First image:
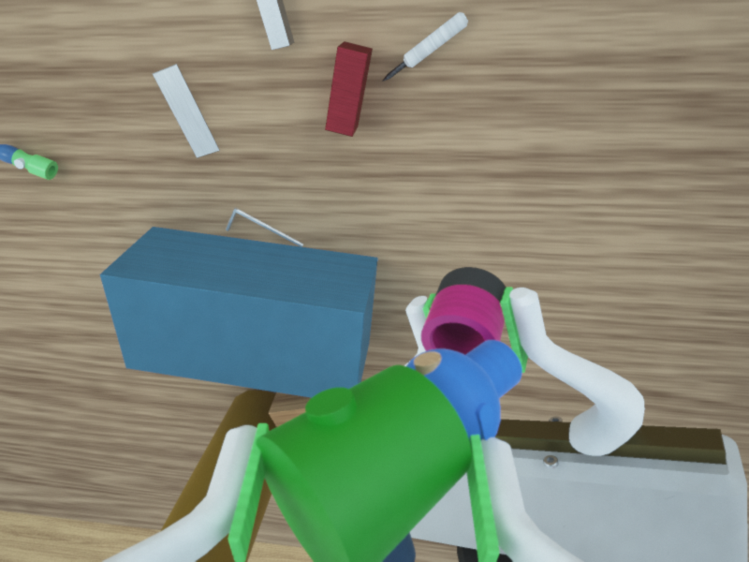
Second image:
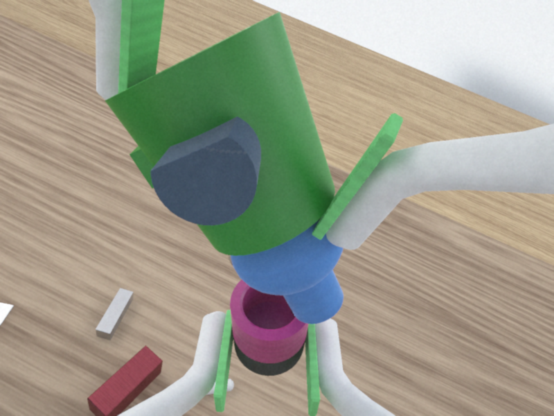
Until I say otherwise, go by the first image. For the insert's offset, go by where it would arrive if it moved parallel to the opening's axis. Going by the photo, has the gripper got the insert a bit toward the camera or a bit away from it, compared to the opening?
A bit toward the camera, 3 mm.
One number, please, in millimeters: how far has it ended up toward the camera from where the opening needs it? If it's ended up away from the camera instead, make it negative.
+3 mm
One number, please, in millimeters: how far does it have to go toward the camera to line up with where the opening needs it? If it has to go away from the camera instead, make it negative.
-3 mm
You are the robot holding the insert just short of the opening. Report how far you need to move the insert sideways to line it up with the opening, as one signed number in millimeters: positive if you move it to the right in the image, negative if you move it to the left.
-13 mm
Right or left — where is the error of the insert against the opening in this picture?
Right
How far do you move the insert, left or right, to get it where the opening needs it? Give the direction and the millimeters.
13 mm left
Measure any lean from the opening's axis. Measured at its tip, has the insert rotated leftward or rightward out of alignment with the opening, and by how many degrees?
Rightward, 30°
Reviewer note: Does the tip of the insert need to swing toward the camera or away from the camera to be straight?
The tip needs to swing 2° toward the camera.
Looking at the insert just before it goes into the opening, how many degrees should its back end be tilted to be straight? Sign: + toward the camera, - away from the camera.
-2°
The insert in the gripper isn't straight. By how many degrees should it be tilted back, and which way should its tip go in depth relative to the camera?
2°, tip toward the camera
